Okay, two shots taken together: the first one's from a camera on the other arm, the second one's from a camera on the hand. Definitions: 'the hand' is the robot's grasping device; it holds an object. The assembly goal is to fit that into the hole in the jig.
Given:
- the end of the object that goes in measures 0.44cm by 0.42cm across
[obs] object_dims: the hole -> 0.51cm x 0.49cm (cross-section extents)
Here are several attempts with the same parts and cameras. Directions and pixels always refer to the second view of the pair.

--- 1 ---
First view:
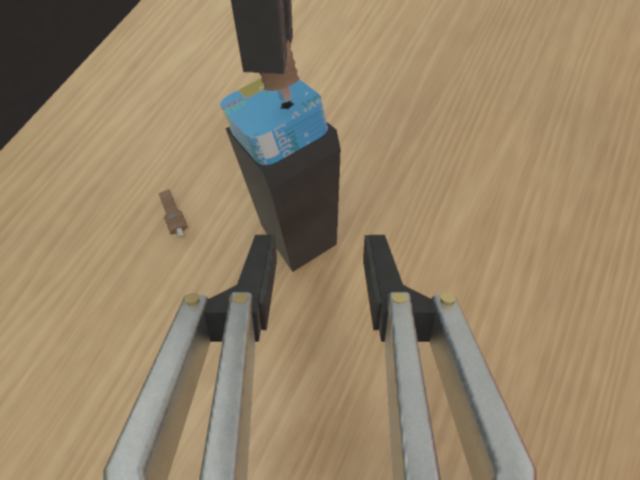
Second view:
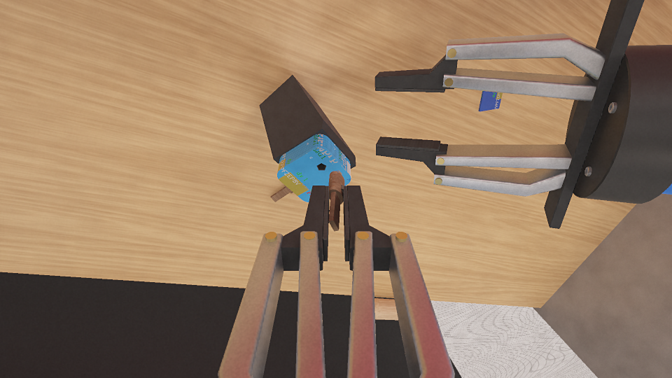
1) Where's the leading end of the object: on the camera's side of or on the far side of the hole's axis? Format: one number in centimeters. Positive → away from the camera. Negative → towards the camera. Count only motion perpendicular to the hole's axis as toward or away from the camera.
-0.34

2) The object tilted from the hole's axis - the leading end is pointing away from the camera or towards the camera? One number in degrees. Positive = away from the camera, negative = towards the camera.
0

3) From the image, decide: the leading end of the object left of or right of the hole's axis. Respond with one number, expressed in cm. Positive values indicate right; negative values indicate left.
0.90

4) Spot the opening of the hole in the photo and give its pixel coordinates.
(321, 167)

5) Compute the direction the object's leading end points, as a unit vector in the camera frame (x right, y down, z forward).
[0.05, -0.70, 0.71]

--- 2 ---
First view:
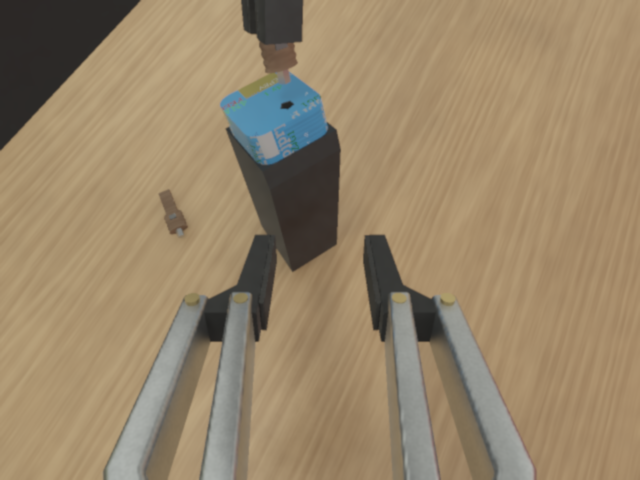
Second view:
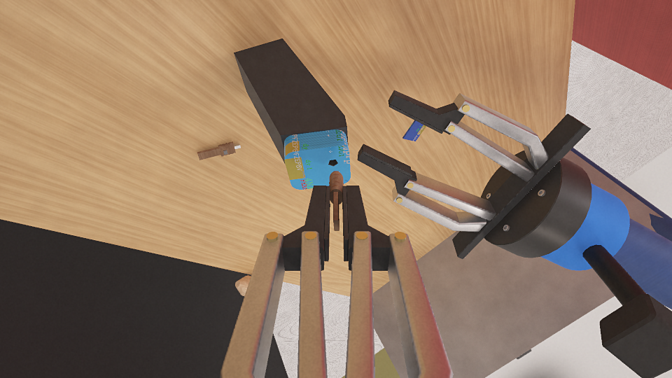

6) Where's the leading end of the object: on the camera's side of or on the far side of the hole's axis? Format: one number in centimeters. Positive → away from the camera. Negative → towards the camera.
-0.14

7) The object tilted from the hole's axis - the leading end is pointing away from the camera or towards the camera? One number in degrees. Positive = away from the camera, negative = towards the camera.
7

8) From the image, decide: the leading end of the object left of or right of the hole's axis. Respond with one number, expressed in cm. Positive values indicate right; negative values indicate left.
0.09

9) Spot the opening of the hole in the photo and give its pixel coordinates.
(333, 162)

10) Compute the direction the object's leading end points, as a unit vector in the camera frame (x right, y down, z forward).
[0.00, -0.70, 0.72]

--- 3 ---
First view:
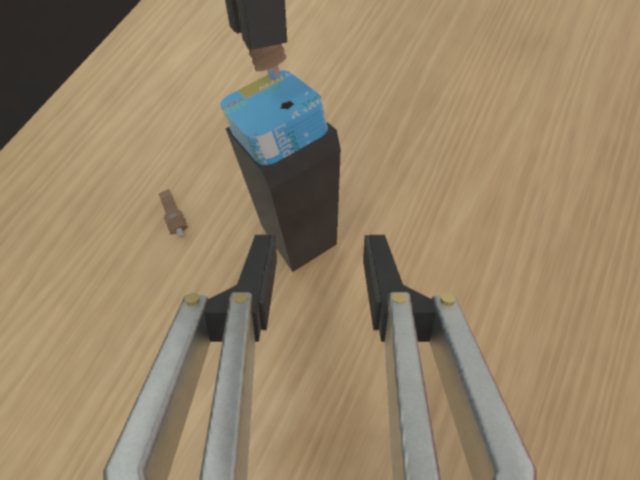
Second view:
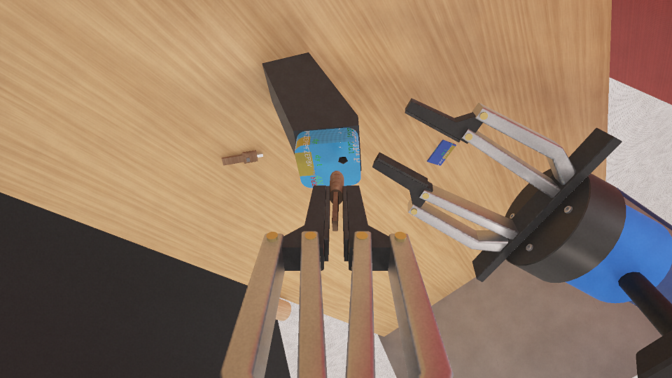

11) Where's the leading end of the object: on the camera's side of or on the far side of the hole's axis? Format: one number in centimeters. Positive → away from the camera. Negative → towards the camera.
0.02

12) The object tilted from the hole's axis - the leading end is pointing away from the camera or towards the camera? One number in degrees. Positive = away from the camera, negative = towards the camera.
-1

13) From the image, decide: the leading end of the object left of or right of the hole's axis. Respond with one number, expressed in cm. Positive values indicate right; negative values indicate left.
-0.32

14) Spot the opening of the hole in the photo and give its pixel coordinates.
(342, 160)

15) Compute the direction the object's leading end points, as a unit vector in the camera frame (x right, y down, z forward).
[0.03, -0.71, 0.70]

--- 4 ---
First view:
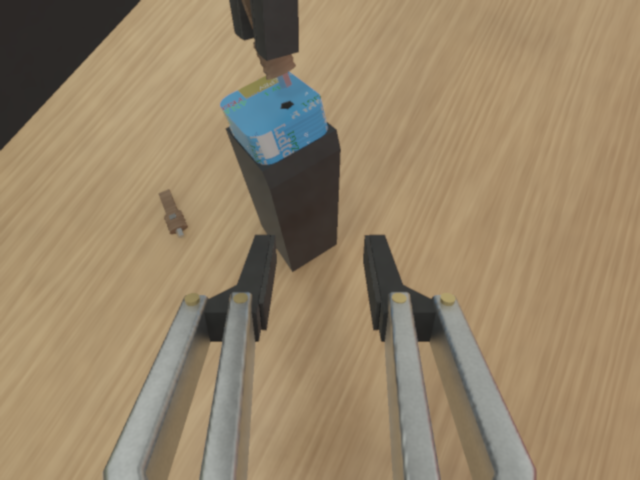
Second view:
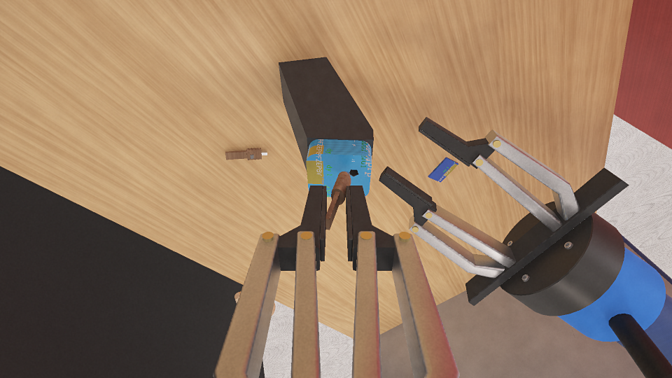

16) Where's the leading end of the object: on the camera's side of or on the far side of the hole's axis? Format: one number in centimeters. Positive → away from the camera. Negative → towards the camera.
-0.34

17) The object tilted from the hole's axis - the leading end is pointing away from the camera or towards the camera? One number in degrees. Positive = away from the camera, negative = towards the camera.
0

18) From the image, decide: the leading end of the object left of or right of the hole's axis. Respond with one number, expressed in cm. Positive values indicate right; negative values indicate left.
-0.38

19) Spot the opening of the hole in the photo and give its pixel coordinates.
(353, 172)

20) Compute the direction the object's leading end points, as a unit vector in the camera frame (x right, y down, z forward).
[0.27, -0.67, 0.69]

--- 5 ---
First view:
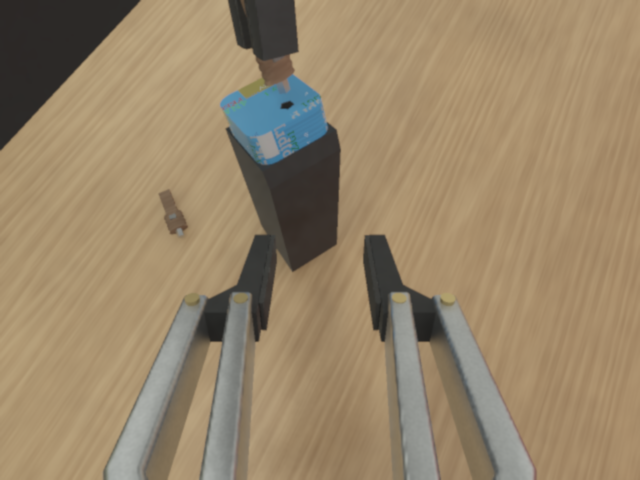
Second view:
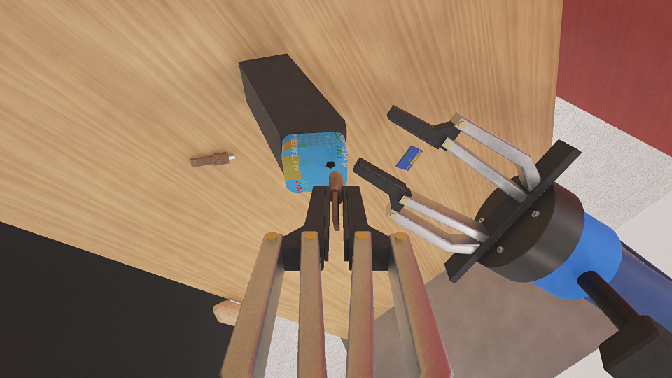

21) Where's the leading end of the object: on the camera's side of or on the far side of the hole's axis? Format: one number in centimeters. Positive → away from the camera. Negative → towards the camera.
0.04

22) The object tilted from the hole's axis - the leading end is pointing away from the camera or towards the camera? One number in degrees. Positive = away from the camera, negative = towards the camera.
1

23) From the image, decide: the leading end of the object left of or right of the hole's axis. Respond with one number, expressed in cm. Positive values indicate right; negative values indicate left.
0.25

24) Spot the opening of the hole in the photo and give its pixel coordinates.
(330, 164)

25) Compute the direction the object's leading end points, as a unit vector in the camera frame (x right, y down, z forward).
[0.00, -0.70, 0.72]

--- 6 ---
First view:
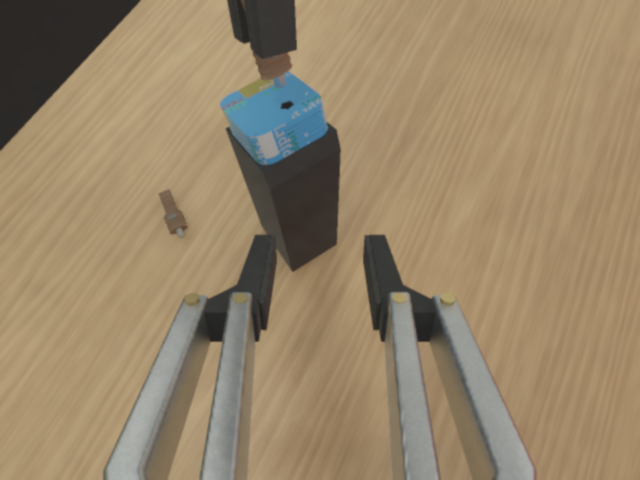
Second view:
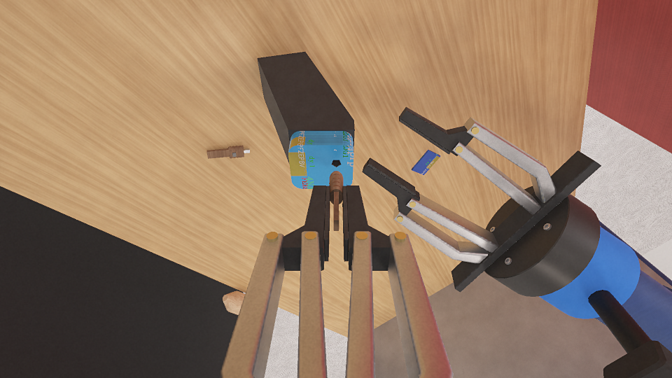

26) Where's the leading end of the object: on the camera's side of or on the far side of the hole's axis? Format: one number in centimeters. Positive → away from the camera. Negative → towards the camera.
0.00

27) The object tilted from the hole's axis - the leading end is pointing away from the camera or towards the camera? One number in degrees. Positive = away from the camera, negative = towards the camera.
0

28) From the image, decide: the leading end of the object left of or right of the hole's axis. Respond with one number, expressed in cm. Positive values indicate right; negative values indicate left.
0.00

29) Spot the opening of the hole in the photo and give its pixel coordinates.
(336, 163)

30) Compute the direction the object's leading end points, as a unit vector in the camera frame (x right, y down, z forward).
[0.00, -0.70, 0.72]
